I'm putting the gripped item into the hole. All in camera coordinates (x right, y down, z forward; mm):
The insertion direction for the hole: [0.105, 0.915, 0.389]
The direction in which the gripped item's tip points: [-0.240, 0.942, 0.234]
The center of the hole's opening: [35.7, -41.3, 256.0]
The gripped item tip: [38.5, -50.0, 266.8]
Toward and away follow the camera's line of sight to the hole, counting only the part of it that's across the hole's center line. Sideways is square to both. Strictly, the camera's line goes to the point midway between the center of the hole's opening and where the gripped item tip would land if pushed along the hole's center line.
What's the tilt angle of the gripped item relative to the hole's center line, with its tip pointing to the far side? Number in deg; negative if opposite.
-11.7

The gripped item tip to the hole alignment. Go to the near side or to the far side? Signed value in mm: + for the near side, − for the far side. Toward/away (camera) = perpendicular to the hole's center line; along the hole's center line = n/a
14

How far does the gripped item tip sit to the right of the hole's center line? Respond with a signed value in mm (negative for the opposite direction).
2

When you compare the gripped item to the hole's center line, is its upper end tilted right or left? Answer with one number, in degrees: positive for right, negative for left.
18.6
